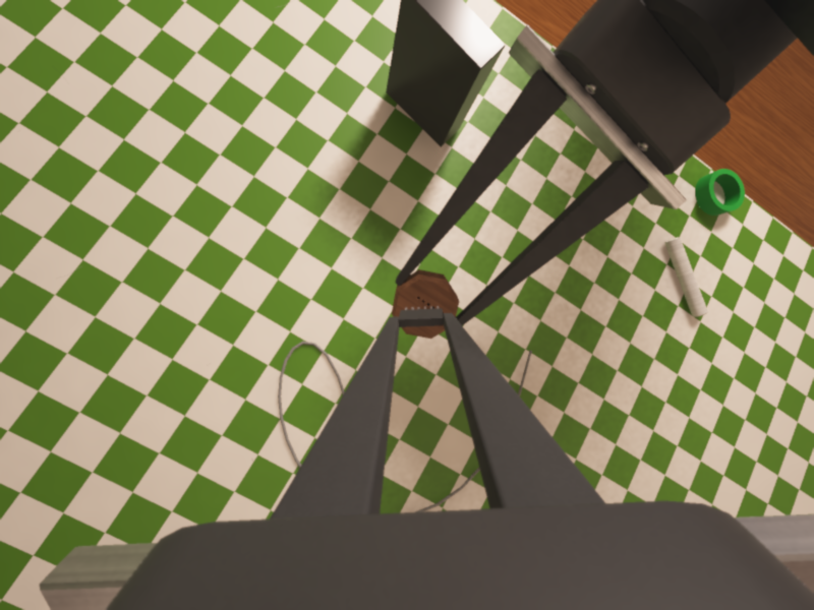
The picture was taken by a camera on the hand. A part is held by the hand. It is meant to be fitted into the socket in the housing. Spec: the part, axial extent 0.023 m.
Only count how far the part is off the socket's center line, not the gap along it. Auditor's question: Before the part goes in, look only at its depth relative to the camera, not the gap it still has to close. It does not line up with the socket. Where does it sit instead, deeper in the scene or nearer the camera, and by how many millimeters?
Nearer the camera, 2.4 mm

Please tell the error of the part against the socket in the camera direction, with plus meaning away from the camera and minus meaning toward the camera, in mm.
-2.4 mm

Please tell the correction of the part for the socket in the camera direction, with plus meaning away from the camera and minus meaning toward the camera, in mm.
+2.4 mm

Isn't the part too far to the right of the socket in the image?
No

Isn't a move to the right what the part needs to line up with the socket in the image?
Yes

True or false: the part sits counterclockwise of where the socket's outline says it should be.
True.

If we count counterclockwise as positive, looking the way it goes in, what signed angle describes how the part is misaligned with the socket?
37°

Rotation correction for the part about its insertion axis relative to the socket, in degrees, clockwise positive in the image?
+37
